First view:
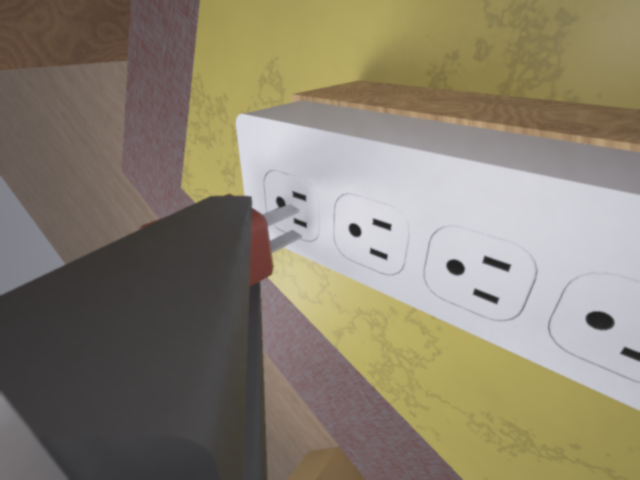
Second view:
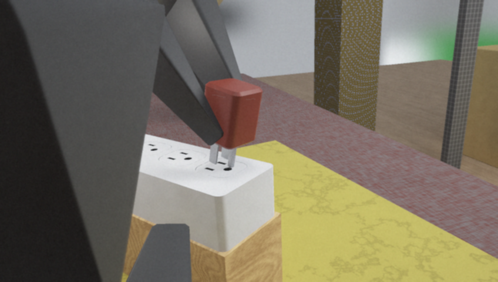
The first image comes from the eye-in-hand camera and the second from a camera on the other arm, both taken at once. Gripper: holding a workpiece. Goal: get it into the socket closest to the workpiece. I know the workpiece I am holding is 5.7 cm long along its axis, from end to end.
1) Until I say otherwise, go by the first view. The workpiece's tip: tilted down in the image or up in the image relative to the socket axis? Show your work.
Tip at (289, 216)
10 mm back along its center line: (270, 225)
If it were straight, that would be at (273, 225)
The difference has a component of 1.6 px up in the image
At about 2.41 px/mm, that's 1.6 / 2.41 = 0.7 mm
Its back end leans asin(0.7 / 10) = 4° that way, so its tip points down in the image
Answer: Down

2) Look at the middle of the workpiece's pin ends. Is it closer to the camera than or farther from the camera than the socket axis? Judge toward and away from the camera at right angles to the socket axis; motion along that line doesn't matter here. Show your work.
The first view: tip at (289, 216), socket at (290, 206)
The second view: tip at (224, 163), socket at (221, 167)
Let g be the gap along the axis, d the offset away from the first view's camera, and s the offset downward in the first view
s ≈ 3.6 mm
In the first view it looks 2.5 mm out along the axis: 0.76 g + 0.65 d - 0.01 s = 2.5
In the second view it looks 2.4 mm across the axis (right is positive): 0.99 d + 0.11 s = 2.4
Solving: g = 1.6 mm, d = 2.0 mm
Answer: Farther

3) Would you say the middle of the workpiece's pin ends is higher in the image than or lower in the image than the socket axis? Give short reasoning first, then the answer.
Tip at (289, 216), socket at (290, 206)
Gap along the axis ≈ 1.7 mm
Pushed straight in, it lands at (292, 215)
Its miss has a component of 8.2 px down in the image
Scale that way ≈ 2.32 px/mm
Offset = 8.2 / 2.32 = 3.5 mm
Answer: Lower

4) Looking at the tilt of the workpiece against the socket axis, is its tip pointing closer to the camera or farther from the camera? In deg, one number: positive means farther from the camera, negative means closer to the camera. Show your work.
If it were straight, the workpiece would be seen about 50° from end-on
It's seen about 61° from end-on
Its back end leans 61 - 50 = 11° farther from the camera, so its tip points closer to the camera
Answer: -11

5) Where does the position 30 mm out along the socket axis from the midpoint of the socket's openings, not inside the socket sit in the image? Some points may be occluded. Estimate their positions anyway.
(236, 234)

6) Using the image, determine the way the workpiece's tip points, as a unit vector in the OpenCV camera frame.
[0.75, -0.40, 0.53]

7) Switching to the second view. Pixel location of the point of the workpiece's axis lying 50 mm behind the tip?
(233, 94)

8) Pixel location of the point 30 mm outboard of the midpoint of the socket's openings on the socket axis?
(218, 125)

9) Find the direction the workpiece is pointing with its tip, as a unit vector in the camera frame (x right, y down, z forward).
[-0.14, 0.91, 0.38]

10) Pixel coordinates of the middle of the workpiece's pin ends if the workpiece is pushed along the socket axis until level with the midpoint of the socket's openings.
(224, 165)

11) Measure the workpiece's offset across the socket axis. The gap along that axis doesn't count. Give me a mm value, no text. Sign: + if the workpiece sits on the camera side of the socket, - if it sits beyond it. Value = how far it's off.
-3.3

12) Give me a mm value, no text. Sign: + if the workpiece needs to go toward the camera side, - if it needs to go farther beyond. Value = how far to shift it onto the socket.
3.3
